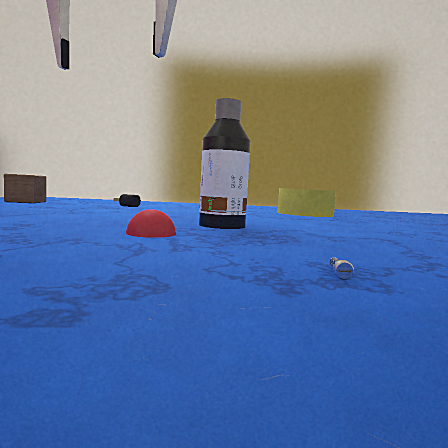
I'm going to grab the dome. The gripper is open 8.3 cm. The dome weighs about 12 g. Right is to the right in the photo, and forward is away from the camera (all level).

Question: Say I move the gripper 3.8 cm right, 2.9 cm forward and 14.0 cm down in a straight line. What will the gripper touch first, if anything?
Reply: The table
